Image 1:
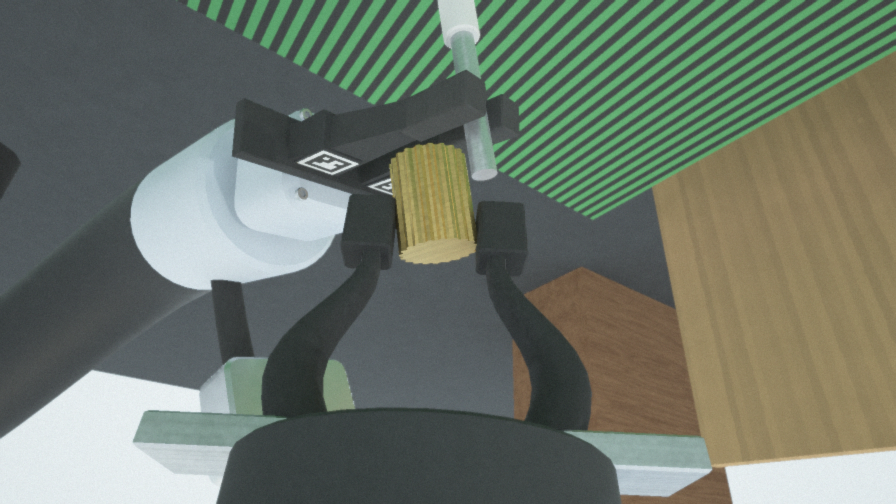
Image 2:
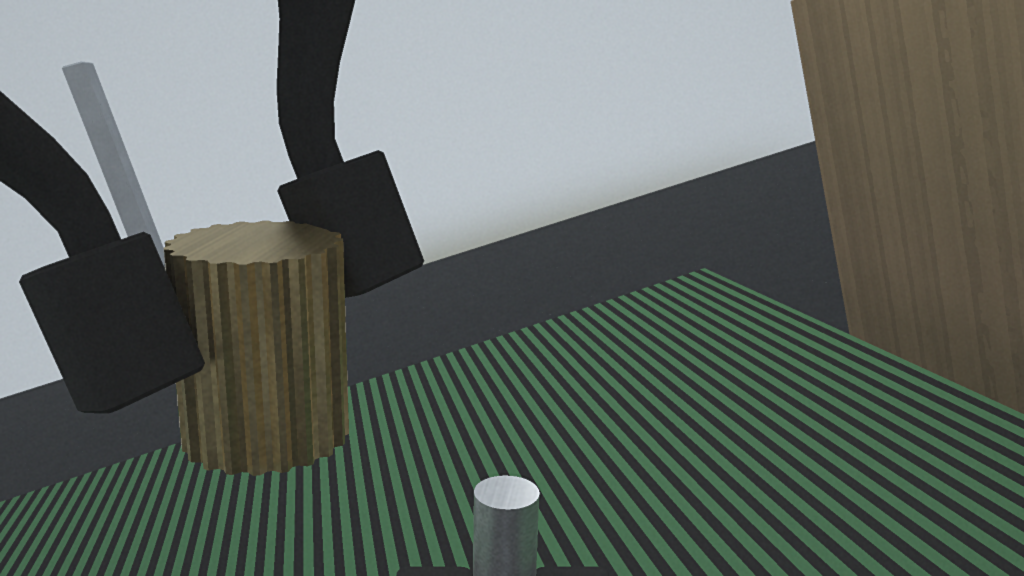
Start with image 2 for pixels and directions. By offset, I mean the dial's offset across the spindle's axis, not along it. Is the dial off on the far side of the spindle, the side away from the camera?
Yes
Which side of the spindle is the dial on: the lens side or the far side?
the far side
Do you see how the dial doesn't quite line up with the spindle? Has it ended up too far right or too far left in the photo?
It's ended up too far left.
